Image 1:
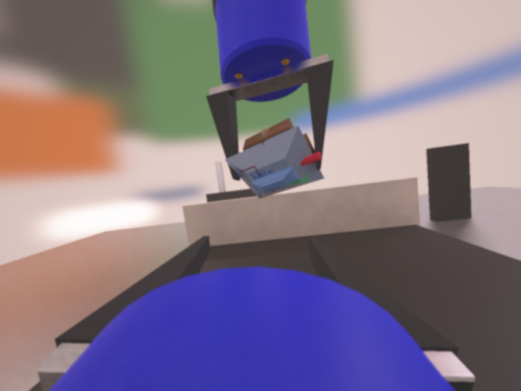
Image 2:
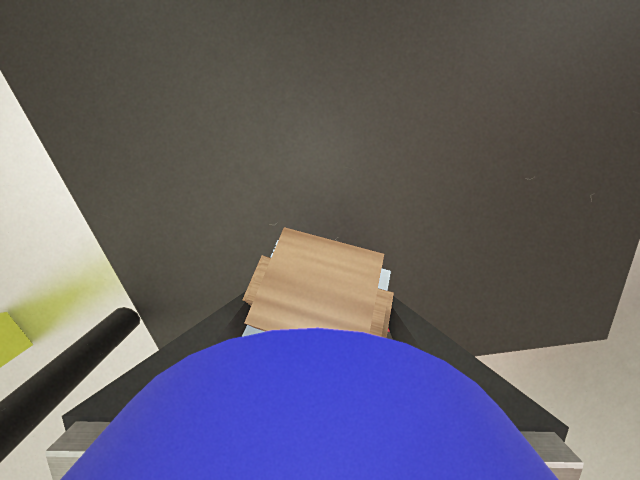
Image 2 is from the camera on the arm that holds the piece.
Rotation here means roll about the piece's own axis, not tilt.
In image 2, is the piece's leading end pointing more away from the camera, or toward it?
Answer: away
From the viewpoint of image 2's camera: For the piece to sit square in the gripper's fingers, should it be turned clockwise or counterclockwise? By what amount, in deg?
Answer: 15° counterclockwise
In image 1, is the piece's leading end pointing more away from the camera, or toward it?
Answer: toward
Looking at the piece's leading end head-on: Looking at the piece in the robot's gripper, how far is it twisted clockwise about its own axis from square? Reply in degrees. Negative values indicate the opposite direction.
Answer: -15
